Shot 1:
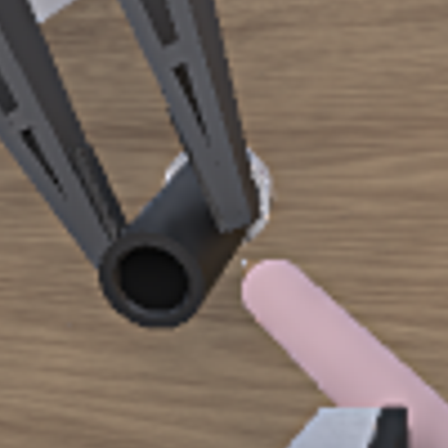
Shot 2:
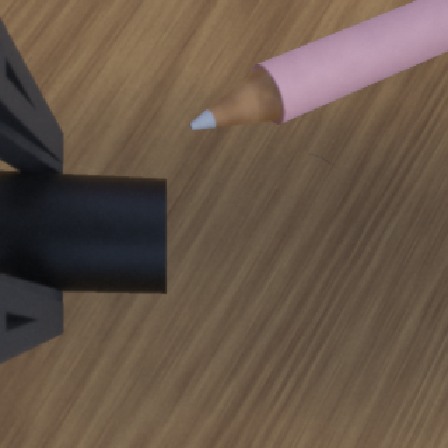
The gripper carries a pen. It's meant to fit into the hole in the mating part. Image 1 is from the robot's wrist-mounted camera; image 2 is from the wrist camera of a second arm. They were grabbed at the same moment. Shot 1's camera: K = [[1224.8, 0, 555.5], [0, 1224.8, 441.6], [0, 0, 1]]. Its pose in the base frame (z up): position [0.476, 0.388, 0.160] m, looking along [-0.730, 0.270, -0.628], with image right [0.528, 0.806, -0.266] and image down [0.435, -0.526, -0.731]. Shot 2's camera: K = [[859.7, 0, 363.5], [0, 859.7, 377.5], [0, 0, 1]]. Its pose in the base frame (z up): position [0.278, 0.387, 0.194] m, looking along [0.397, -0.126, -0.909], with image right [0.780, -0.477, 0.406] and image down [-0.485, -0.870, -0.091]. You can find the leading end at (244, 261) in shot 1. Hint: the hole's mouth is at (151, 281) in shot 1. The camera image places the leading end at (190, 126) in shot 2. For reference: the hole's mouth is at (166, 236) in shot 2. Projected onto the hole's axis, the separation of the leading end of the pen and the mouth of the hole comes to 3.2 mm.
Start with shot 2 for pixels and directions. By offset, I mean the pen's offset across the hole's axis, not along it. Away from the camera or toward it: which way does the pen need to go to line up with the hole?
toward

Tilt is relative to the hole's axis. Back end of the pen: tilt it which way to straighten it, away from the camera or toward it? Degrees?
Toward the camera, 17°

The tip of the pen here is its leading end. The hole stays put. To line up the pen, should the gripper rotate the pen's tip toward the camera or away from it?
Rotate the tip 17° away from the camera.

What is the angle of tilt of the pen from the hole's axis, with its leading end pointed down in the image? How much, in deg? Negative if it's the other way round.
25

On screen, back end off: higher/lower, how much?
Higher, 25°

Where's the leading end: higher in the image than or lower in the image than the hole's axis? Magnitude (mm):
higher, 14 mm
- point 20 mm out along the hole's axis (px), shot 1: (105, 341)
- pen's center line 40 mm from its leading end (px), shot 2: (427, 28)
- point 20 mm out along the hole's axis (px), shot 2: (318, 242)
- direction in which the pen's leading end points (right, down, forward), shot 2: [-0.80, 0.47, -0.36]
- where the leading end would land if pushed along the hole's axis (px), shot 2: (166, 125)
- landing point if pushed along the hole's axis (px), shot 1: (249, 253)
